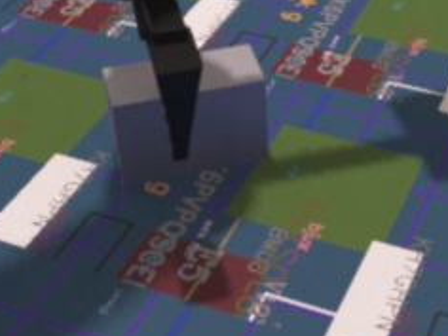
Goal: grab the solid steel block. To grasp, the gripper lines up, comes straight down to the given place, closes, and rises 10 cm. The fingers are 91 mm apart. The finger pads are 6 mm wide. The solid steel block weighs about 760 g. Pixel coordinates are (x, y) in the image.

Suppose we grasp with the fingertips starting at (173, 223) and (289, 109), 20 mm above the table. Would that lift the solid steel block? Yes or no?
No
